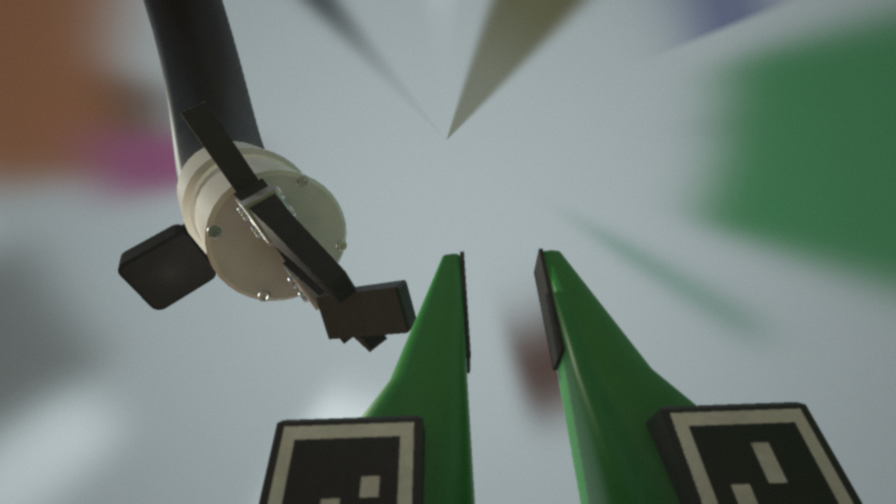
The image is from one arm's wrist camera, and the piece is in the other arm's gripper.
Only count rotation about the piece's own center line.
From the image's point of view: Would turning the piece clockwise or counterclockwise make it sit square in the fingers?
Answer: counterclockwise
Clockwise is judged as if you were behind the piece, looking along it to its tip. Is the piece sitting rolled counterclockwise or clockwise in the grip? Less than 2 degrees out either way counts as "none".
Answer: counterclockwise
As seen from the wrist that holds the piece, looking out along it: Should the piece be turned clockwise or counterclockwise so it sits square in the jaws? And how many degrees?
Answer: clockwise, 22 degrees
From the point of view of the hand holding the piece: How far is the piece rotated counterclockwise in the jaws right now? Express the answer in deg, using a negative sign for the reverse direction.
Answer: 22
